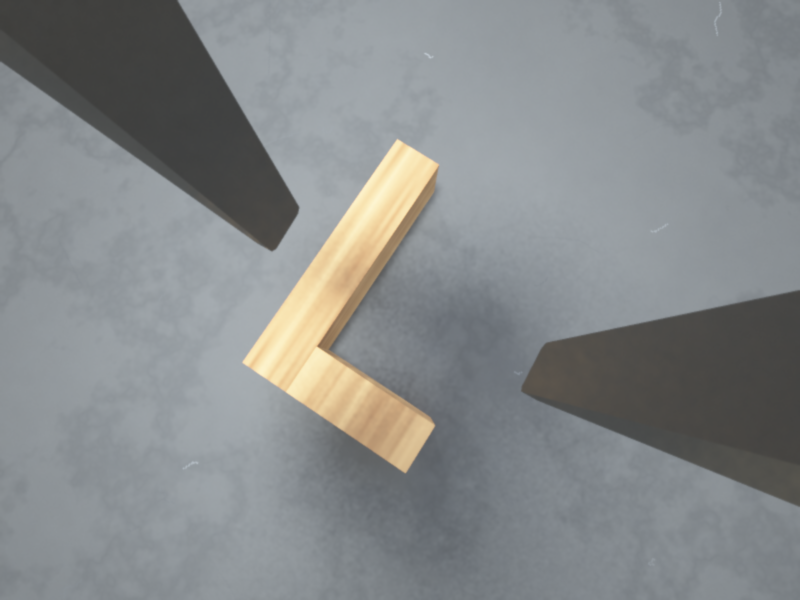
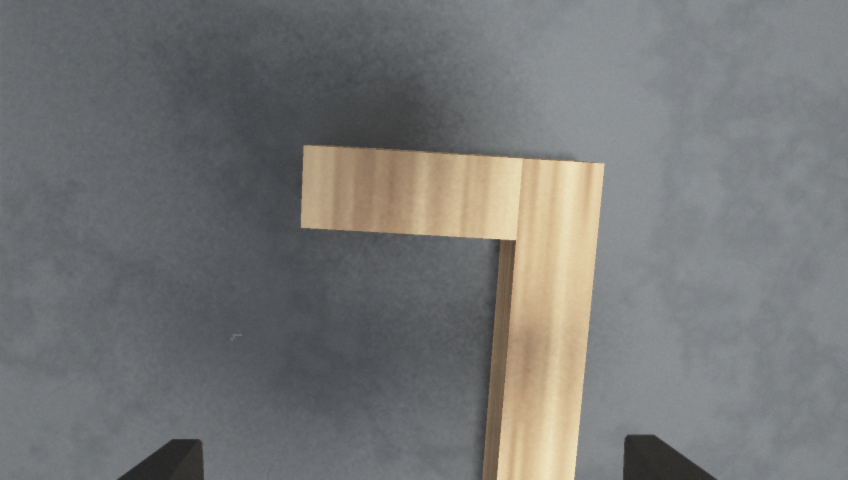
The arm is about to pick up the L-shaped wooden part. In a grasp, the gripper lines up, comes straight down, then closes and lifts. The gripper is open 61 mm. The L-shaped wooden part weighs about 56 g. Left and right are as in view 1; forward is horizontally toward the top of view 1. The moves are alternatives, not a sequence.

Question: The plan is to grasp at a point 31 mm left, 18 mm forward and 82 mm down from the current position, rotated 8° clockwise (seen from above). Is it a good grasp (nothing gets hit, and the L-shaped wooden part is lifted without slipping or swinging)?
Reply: Yes.

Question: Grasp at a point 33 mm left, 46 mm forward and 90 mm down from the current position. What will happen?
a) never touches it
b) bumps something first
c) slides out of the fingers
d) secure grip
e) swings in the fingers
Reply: d

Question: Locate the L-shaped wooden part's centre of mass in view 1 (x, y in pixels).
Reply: [353, 312]

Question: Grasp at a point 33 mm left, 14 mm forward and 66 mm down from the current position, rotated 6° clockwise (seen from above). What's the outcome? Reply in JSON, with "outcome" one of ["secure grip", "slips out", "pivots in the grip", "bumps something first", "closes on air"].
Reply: {"outcome": "closes on air"}

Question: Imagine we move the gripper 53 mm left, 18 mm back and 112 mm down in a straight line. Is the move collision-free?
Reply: No.

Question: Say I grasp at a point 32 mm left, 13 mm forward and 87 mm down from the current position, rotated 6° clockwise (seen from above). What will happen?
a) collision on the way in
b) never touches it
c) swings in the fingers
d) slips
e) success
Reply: e

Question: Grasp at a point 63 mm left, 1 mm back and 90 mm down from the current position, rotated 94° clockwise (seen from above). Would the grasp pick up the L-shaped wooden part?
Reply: No

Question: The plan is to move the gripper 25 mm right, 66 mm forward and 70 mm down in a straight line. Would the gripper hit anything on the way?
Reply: No.

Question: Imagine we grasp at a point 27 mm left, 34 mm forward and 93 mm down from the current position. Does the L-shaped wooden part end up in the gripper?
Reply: Yes

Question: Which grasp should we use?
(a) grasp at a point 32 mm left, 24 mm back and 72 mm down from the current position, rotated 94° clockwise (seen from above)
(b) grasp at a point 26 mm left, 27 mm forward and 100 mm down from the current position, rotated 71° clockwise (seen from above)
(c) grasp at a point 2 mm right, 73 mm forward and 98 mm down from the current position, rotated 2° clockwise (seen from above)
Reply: (c)

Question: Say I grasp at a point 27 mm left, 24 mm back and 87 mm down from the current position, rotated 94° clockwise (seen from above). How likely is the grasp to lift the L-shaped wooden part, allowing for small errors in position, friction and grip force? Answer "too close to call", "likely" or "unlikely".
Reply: likely

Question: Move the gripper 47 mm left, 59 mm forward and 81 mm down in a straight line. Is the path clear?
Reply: No.
